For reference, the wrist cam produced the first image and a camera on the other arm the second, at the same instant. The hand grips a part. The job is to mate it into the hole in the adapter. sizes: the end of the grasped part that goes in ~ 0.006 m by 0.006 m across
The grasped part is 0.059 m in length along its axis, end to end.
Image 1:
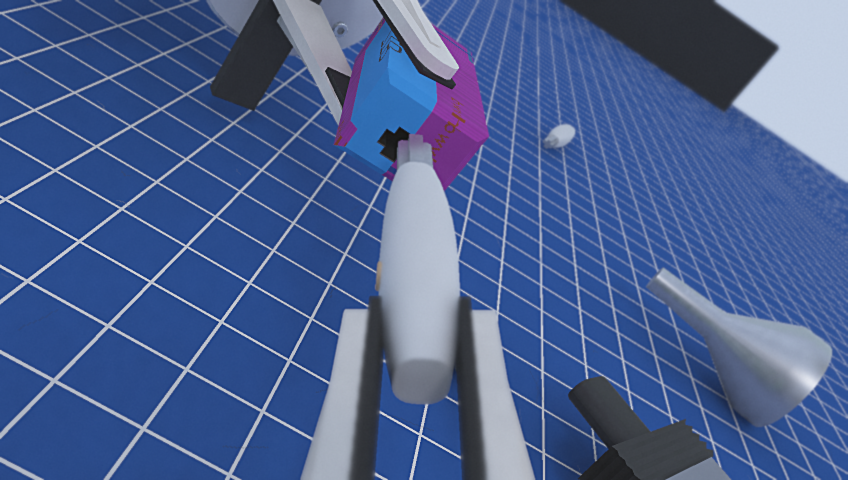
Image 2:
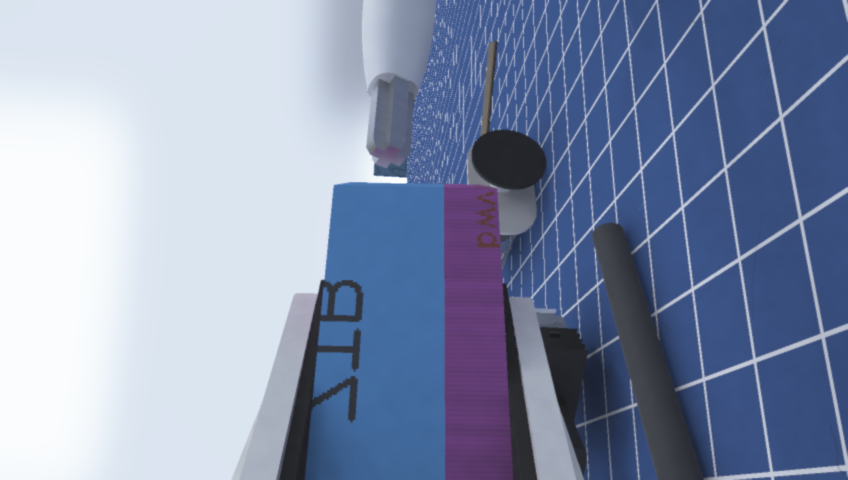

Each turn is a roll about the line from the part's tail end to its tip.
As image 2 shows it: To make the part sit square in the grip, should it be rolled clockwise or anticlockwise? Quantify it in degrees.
clockwise, 6.7 deg

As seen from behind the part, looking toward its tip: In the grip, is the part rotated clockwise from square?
yes

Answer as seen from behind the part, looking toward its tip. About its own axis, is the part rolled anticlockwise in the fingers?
no
